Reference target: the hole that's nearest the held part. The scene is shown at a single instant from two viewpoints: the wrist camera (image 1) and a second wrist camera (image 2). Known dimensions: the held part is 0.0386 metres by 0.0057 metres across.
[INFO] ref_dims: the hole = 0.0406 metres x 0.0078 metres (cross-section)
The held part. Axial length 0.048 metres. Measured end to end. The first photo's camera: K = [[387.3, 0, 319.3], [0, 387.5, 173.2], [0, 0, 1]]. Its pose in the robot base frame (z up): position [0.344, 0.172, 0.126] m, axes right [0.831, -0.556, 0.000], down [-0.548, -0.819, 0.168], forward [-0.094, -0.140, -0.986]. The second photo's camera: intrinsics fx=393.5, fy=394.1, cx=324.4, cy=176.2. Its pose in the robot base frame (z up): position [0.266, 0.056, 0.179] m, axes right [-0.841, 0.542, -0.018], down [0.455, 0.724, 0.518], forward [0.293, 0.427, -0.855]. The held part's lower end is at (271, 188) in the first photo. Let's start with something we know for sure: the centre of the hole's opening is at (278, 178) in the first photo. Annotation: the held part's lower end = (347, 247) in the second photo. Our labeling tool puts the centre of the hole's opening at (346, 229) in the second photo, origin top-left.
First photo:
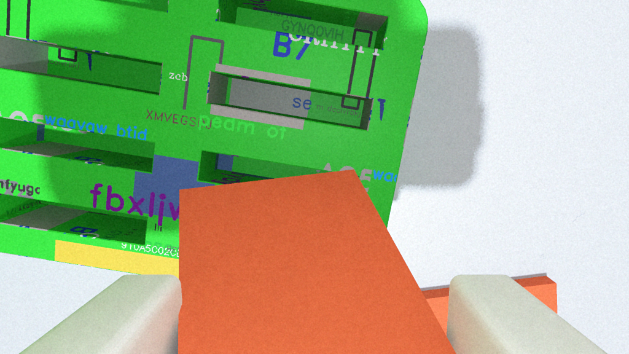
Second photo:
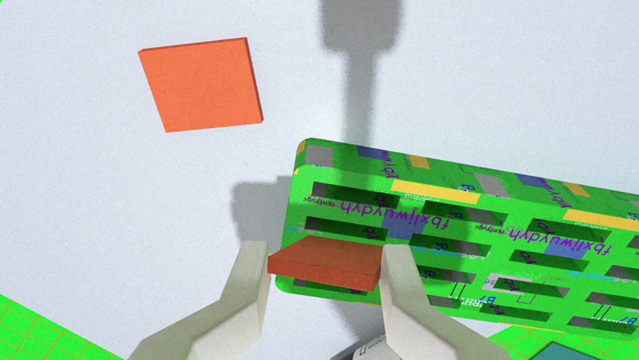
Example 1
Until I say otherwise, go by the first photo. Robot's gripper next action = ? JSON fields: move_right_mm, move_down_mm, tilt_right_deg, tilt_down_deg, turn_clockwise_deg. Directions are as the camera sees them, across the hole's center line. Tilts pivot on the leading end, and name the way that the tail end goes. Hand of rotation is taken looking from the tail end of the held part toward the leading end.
{"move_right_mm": 0.1, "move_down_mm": 0.1, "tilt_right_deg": -15, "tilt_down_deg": -28, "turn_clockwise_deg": 10}
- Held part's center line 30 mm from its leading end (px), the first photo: (302, 302)
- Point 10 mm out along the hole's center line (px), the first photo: (273, 186)
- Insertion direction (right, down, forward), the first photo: [0.00, -0.17, 0.99]
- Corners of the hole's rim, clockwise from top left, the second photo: (306, 216), (389, 229), (385, 241), (304, 228)
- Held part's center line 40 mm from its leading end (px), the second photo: (323, 268)
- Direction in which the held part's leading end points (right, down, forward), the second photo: [0.27, -0.02, 0.96]
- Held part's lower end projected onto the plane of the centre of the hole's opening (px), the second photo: (347, 229)
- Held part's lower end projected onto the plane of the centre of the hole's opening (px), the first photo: (277, 178)
